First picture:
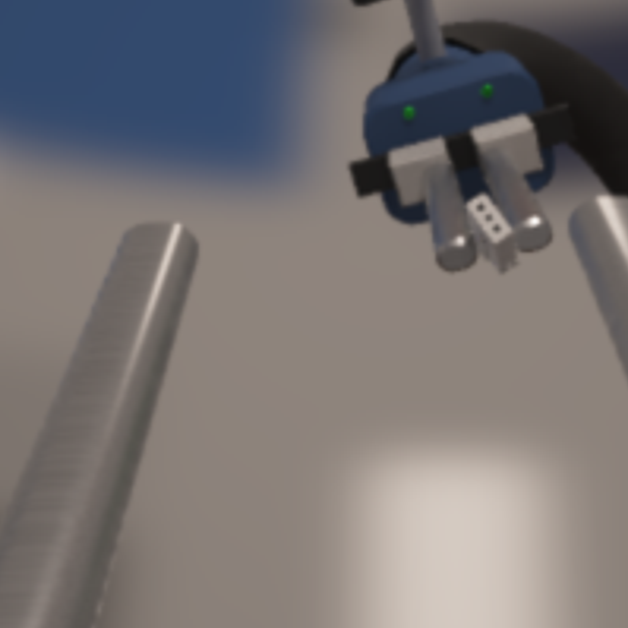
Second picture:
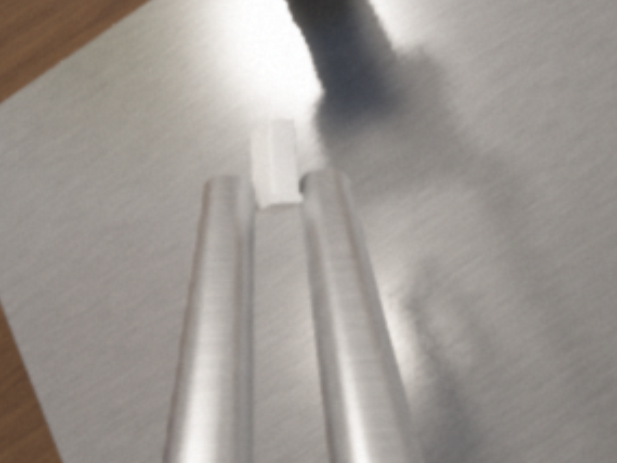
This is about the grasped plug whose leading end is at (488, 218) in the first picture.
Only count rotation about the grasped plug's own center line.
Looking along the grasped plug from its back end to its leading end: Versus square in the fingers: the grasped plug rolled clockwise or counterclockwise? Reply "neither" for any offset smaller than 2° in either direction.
clockwise
